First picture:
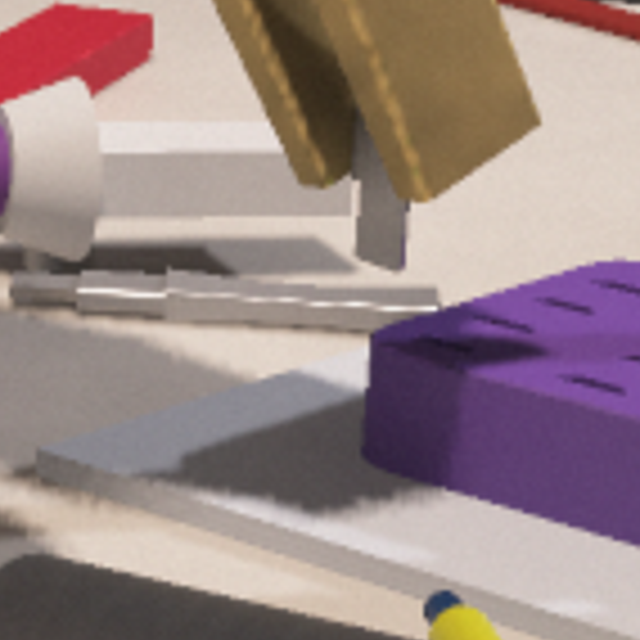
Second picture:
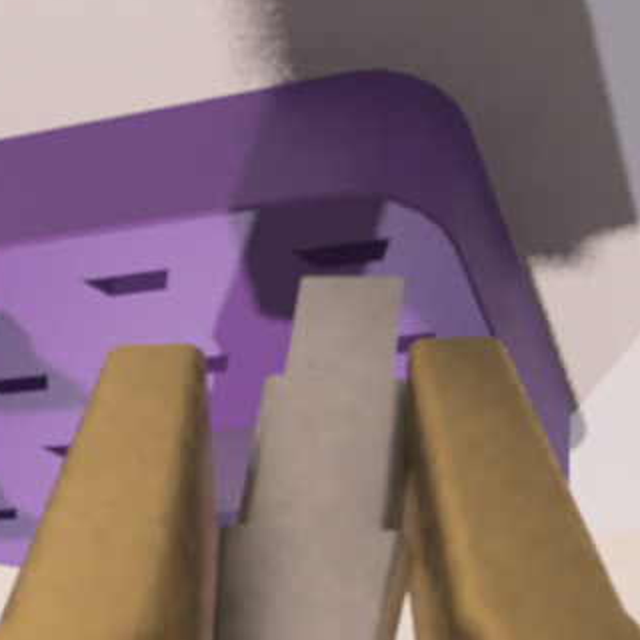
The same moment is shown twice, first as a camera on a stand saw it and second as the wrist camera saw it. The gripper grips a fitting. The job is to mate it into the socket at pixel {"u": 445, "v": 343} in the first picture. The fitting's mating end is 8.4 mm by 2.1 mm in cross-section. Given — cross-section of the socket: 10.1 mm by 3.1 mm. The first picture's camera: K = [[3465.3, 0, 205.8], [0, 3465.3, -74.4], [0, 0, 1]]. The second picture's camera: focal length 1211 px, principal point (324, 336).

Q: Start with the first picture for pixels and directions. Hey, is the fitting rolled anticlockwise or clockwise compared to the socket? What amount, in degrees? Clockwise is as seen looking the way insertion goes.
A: 11° clockwise
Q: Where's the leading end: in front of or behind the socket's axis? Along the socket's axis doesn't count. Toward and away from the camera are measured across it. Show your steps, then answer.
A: The first picture: leading end at (382, 265), socket at (445, 343)
The second picture: leading end at (354, 284), socket at (345, 255)
Let g be the gap along the axis, d the offset away from the first picture's camera, and s the offset to the right in the first picture
s ≈ -8.8 mm
In the first picture it looks 9.3 mm out along the axis: 0.96 g + 0.27 d = 9.3
In the second picture it looks 1.1 mm across the axis (right is positive): 0.85 d - 0.52 s = 1.1
Solving: g = 10.8 mm, d = -4.1 mm
Answer: In front
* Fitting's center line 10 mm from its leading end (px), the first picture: (388, 189)
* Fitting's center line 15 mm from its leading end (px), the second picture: (331, 441)
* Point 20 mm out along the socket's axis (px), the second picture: (317, 438)
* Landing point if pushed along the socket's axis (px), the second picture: (368, 187)
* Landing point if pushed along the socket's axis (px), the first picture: (376, 346)
